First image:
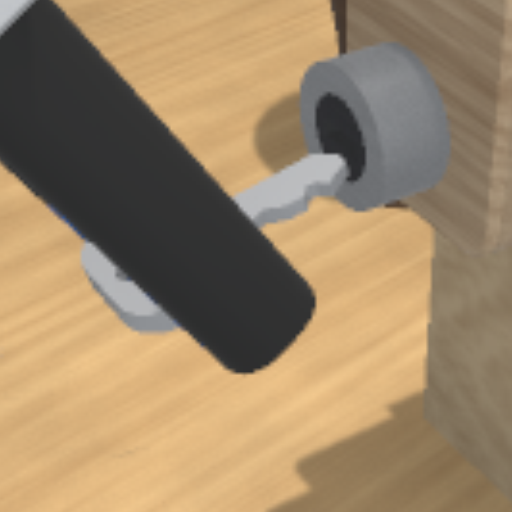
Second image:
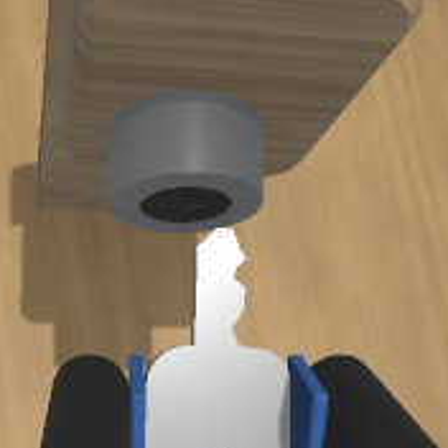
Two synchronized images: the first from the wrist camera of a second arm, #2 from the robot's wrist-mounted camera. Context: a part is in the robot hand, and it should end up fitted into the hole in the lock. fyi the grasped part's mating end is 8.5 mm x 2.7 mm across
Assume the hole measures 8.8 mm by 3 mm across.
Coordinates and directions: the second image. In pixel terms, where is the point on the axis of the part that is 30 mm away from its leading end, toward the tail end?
(216, 417)
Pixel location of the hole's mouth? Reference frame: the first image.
(340, 138)
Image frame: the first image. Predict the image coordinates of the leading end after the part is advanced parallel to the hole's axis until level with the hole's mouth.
(361, 158)
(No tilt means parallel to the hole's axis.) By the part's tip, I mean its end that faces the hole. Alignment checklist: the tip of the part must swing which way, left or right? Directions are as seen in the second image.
left
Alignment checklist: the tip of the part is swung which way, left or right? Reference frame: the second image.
right
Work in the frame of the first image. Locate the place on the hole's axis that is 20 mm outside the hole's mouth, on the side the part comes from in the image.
(230, 173)
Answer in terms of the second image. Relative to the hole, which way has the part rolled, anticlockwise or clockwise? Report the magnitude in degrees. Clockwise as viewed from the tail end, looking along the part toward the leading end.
Anticlockwise, 1°
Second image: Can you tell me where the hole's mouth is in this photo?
(185, 205)
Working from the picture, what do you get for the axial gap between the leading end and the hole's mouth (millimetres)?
3.5 mm
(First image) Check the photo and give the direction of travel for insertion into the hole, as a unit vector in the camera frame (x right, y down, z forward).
[0.79, -0.37, 0.48]
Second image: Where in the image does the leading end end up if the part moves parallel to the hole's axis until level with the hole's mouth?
(222, 208)
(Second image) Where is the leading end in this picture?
(222, 229)
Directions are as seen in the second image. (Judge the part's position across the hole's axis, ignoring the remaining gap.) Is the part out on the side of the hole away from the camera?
Yes
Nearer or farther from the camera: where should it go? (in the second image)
nearer
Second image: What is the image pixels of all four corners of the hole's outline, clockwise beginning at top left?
(160, 200), (214, 203), (209, 210), (156, 207)
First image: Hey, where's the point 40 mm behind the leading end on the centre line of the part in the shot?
(118, 288)
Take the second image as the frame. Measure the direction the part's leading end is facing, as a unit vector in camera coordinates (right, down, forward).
[0.03, -1.00, -0.04]
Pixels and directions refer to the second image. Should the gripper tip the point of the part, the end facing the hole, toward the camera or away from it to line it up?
Away from it
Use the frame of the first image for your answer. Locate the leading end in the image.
(343, 164)
